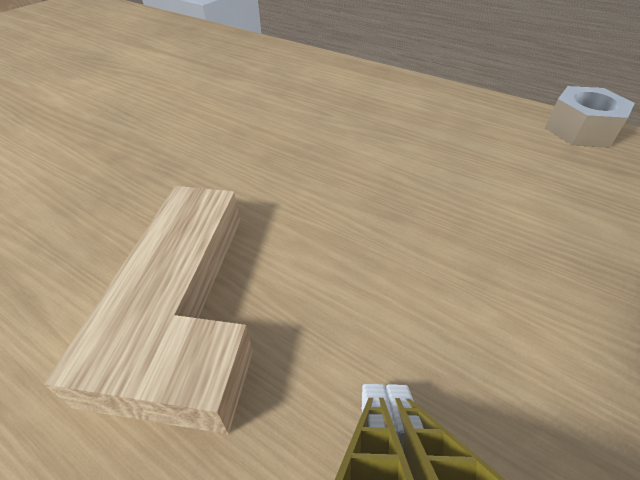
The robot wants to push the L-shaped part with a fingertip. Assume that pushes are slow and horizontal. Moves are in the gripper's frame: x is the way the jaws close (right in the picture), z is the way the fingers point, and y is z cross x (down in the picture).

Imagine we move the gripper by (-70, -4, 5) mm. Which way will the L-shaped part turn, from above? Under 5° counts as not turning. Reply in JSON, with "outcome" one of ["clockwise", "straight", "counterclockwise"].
{"outcome": "clockwise"}

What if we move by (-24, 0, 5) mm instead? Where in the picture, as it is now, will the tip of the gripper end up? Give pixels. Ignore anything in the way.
(311, 388)
